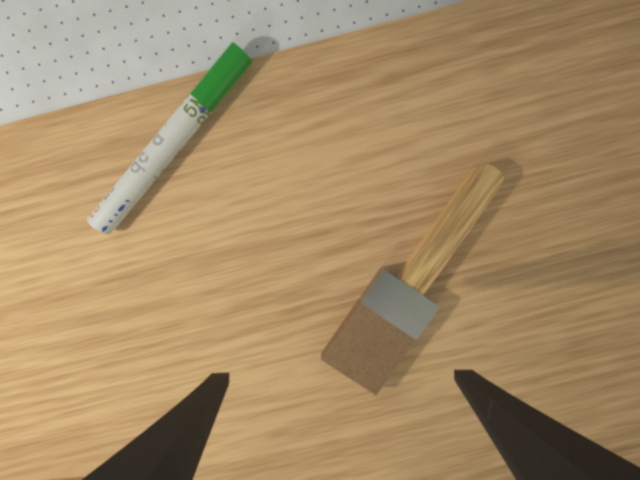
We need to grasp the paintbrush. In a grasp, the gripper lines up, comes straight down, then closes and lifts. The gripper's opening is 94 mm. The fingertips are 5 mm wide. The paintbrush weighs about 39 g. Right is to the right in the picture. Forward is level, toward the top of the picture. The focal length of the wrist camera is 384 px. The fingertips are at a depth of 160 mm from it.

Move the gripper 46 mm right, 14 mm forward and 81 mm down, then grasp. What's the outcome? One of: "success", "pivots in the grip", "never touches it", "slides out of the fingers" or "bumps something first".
never touches it

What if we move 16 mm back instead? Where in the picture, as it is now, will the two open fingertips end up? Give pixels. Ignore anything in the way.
(230, 414) and (453, 411)

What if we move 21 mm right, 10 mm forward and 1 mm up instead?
(279, 354) and (505, 351)
